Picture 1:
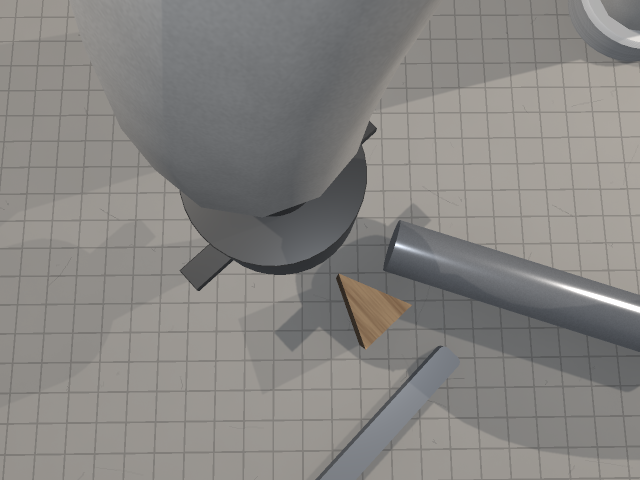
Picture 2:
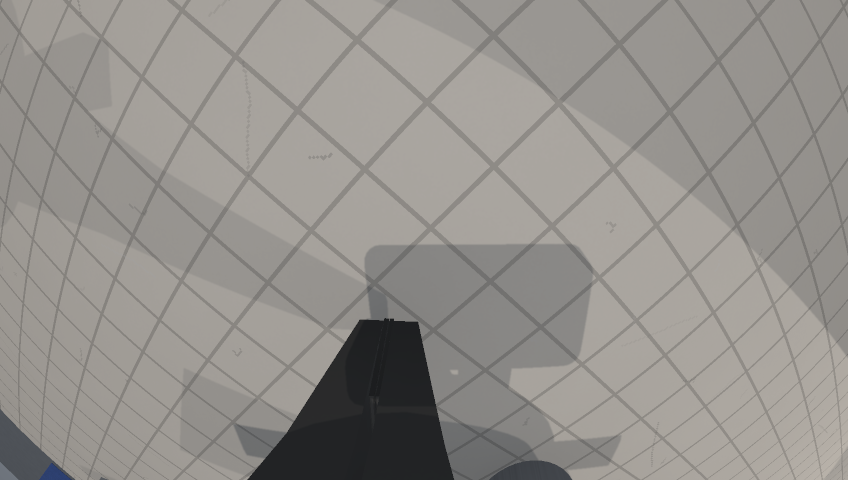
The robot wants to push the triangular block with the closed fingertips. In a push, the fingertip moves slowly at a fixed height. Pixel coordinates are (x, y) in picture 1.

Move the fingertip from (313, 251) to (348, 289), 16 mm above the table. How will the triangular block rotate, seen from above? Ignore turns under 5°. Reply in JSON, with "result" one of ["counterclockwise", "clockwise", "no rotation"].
{"result": "no rotation"}
